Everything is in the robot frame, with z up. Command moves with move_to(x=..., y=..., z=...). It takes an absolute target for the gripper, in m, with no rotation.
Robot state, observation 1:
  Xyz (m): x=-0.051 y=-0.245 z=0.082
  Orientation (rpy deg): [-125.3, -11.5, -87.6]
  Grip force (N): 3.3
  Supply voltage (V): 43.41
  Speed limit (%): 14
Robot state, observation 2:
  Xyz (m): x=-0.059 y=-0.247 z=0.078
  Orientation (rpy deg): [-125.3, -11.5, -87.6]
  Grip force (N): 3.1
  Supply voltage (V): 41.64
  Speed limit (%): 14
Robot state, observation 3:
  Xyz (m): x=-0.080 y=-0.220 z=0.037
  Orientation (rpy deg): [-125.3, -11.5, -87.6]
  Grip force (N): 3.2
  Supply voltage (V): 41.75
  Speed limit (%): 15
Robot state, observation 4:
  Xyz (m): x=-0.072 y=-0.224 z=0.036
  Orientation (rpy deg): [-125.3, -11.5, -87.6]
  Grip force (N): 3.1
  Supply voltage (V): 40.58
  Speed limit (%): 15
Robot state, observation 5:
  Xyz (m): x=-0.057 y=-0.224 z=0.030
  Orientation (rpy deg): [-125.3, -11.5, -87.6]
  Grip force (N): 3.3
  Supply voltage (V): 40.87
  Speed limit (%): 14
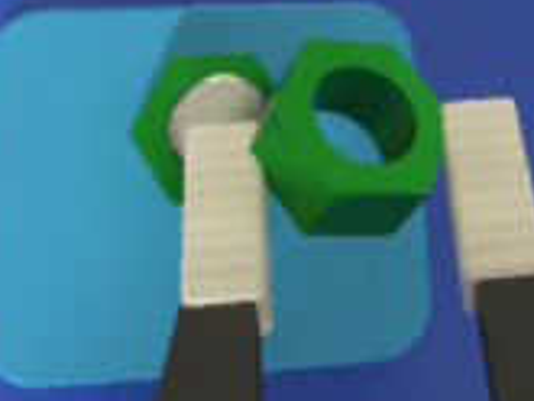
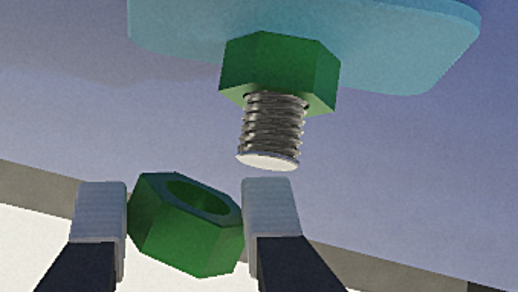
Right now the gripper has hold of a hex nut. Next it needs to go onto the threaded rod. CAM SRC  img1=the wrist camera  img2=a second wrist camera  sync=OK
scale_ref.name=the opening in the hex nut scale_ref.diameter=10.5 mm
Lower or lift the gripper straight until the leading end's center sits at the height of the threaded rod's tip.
move_to(x=-0.057, y=-0.224, z=0.022)
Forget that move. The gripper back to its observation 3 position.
move_to(x=-0.080, y=-0.220, z=0.037)
